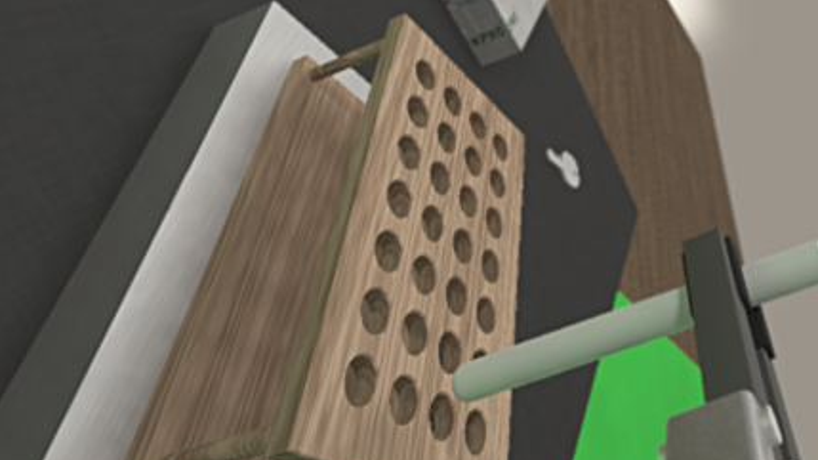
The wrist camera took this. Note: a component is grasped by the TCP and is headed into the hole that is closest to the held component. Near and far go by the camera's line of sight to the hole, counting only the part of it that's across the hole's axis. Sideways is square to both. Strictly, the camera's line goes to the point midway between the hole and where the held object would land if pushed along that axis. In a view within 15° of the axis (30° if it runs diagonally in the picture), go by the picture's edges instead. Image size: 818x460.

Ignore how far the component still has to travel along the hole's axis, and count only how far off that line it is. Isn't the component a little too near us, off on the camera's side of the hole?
Yes
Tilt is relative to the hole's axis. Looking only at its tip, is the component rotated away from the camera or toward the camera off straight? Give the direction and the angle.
Toward the camera, 2°
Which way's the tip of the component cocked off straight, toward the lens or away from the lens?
Toward
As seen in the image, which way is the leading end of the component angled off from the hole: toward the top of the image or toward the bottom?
bottom
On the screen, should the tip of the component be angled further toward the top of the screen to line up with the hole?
Yes
